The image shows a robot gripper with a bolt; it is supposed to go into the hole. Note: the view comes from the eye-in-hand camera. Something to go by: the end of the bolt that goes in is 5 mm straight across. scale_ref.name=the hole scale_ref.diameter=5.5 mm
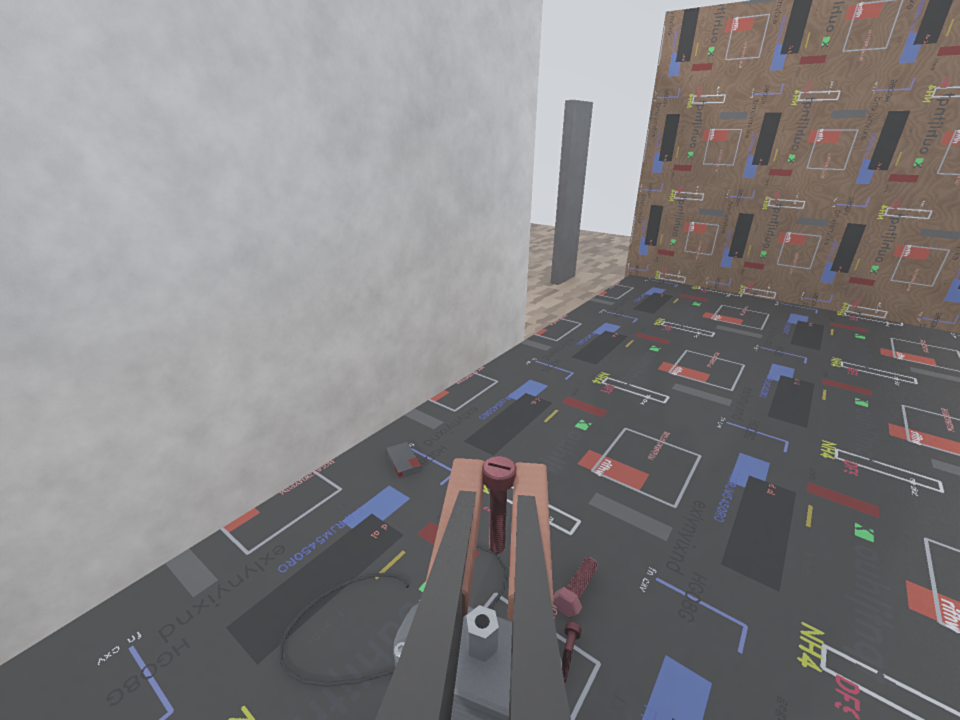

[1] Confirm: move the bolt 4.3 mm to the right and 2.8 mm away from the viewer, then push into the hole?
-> No. That move goes the wrong way. Move the bolt 4.3 mm to the left and 2.8 mm away from the viewer. Then slide it straight in.
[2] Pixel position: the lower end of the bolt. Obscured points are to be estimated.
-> x=497, y=547
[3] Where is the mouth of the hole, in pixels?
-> x=482, y=621
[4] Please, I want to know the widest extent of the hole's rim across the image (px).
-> 15
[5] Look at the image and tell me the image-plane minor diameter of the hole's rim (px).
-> 15
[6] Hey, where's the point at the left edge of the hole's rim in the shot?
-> x=474, y=620
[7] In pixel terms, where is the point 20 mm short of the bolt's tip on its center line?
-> x=498, y=498
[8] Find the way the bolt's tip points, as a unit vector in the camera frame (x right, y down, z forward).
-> [0.00, 0.89, 0.45]
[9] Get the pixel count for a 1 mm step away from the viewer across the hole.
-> 2.7
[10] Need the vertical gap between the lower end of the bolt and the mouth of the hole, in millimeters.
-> 40.7
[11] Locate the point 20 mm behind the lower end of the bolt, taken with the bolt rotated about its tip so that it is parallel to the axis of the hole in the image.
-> x=498, y=498
